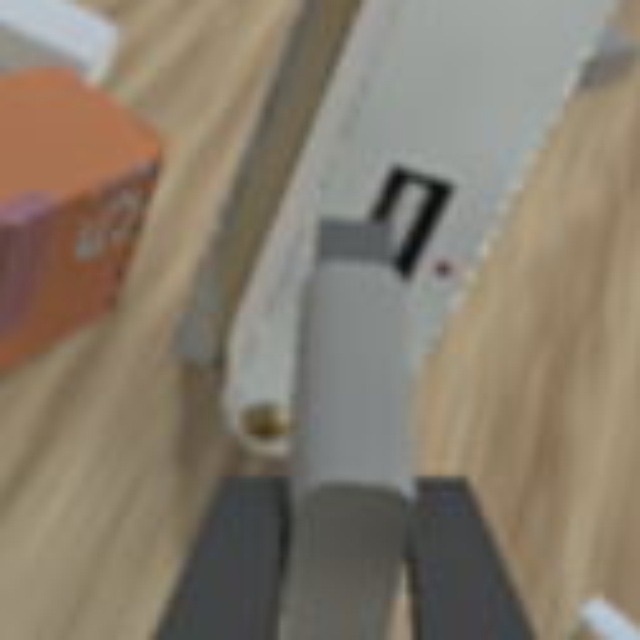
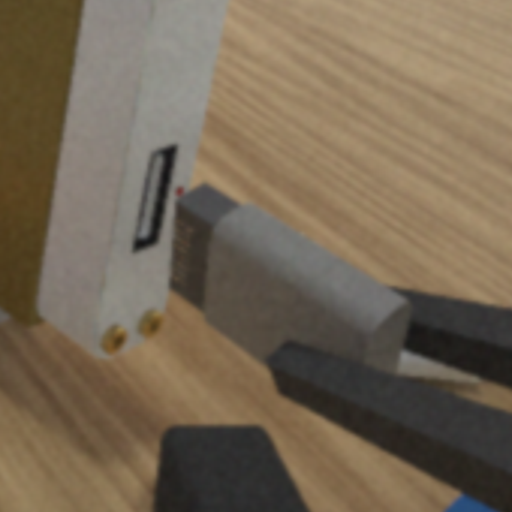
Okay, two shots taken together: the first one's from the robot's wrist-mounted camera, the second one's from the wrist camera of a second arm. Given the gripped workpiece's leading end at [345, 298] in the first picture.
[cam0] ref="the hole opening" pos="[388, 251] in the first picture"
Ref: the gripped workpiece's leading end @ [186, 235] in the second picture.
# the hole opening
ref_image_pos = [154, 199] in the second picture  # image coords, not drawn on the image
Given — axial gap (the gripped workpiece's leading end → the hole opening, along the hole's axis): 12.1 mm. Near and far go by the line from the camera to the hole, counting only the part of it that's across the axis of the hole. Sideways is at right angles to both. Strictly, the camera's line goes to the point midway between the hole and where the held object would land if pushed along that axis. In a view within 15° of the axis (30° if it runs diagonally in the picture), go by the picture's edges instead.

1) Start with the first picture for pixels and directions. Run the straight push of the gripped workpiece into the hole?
Not yet. Swing the gripped workpiece's rear end 2 degrees right and 4 degrees to the near side, pivoting on its tip. Turn it 15 degrees clockwise, as seen from its rear end. Move the gripped workpiece 5 mm right and 3 mm to the far side. Then slide it straight in.

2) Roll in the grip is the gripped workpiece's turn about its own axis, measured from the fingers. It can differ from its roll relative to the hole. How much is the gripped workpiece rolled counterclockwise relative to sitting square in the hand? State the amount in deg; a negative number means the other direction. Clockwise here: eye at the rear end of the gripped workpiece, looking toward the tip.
-6

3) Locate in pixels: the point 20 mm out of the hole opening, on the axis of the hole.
[399, 362]

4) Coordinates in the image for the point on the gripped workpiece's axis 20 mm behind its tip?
[345, 432]

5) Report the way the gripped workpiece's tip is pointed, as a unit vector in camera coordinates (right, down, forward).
[0.00, -0.76, 0.65]

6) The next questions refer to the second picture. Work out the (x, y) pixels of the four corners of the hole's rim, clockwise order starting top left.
[150, 151], [179, 142], [158, 244], [130, 254]

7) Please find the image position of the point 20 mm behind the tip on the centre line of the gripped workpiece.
[282, 300]

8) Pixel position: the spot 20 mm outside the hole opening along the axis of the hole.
[244, 250]

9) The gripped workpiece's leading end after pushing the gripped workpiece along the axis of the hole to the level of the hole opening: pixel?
[133, 205]

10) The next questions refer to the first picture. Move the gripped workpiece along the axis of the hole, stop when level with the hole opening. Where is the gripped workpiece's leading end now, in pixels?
[341, 234]
